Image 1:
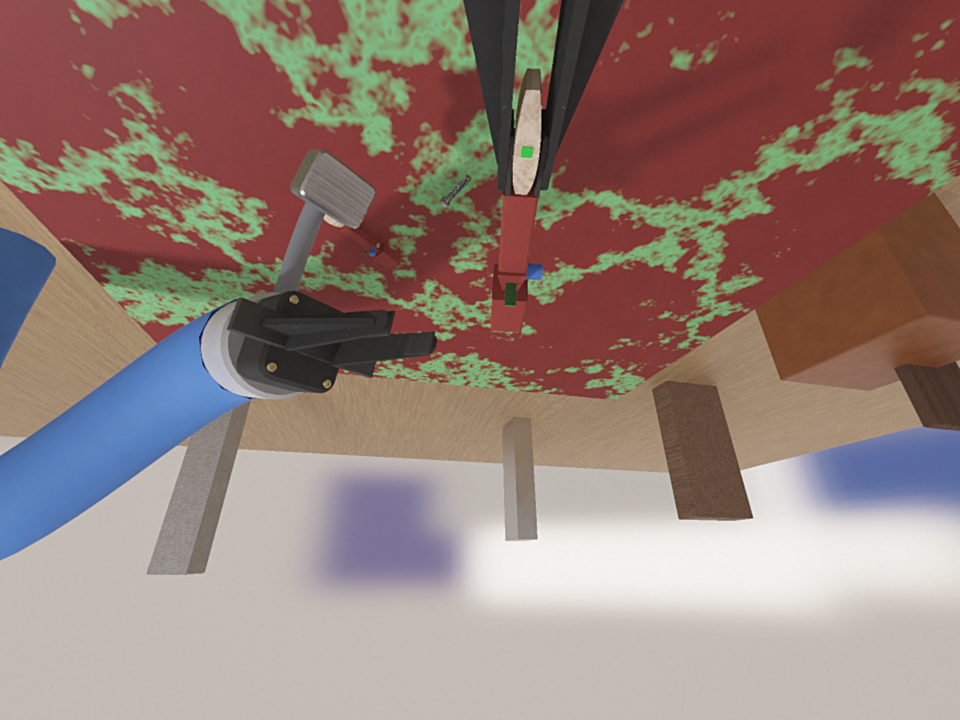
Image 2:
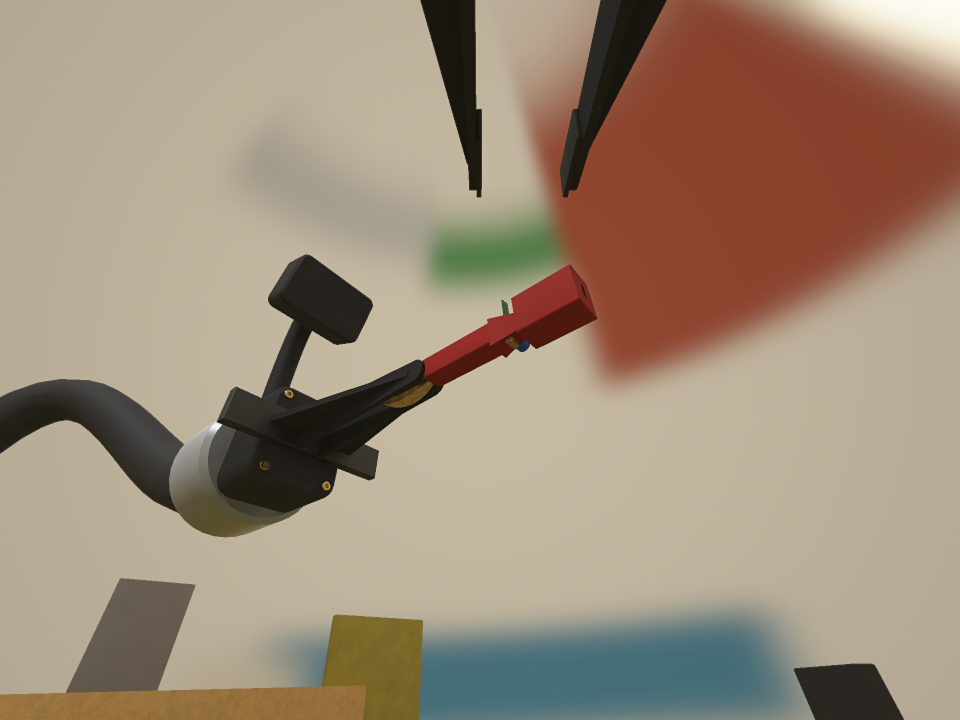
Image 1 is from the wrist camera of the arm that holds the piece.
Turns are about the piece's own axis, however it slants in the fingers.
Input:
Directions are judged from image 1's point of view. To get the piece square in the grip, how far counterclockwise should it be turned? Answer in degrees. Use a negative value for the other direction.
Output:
4
